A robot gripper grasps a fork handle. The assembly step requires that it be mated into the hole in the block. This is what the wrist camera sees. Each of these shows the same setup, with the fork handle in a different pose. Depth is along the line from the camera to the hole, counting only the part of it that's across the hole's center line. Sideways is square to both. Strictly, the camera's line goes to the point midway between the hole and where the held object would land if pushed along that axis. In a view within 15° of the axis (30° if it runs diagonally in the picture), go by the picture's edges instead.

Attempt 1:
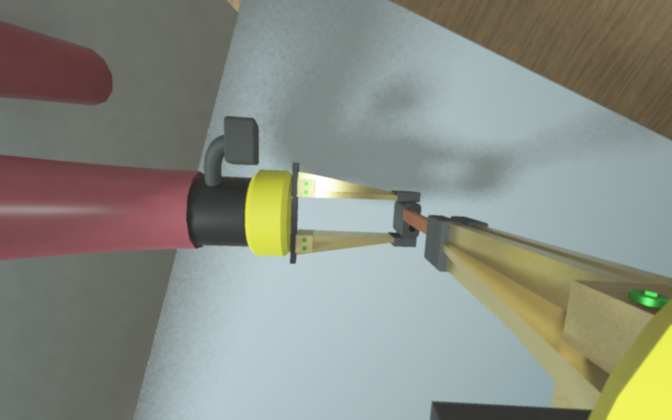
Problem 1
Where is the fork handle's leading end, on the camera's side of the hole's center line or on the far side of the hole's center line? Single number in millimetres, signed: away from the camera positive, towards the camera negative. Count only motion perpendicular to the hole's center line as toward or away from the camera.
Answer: -12.3
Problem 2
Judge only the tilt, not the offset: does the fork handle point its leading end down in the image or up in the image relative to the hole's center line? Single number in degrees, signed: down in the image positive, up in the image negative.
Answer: 0
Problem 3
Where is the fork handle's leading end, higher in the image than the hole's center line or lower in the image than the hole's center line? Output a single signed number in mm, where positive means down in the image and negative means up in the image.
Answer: -4.4
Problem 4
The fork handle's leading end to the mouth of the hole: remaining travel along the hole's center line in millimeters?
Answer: Hard to tell at this size: about 0 to 6 mm. A closer look would settle it.

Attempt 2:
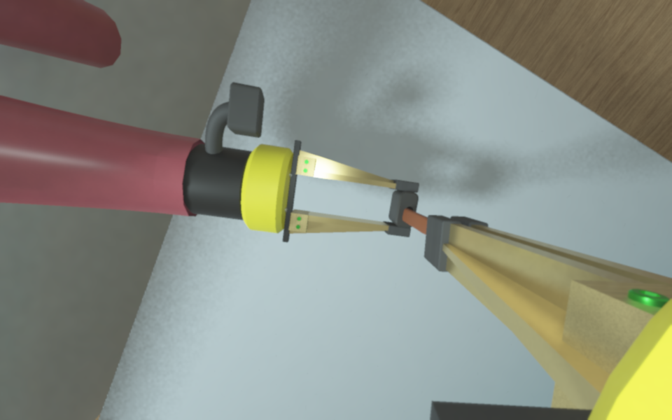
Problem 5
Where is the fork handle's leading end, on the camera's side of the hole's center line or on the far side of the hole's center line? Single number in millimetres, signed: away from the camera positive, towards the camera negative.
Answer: -4.0
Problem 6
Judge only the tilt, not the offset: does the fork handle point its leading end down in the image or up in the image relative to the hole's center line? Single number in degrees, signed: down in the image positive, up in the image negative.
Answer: 0
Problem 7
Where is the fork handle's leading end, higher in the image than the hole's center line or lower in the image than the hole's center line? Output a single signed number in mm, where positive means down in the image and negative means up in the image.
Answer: 2.1
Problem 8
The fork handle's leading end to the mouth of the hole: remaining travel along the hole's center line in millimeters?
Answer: Hard to tell at this size: about 0 to 8 mm. A closer look would settle it.

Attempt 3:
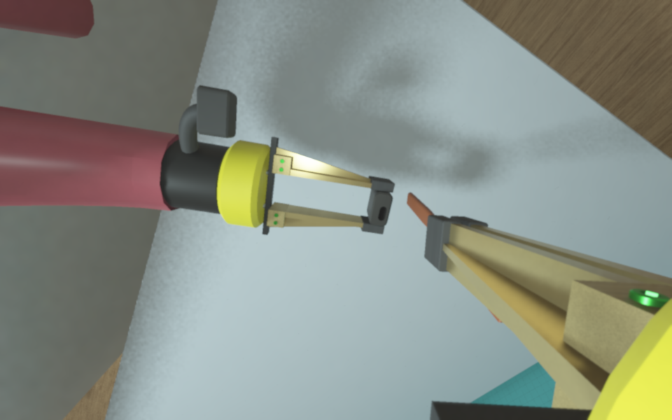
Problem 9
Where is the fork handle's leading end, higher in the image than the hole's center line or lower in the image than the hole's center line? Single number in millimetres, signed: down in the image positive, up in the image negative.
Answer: -18.1
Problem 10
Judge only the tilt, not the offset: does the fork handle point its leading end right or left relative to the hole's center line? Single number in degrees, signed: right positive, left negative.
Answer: 0
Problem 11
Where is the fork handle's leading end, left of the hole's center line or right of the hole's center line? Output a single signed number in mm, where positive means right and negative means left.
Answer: 22.9
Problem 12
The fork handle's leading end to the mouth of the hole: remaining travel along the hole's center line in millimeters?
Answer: Hard to tell at this size: about 0 to 13 mm. A closer look would settle it.
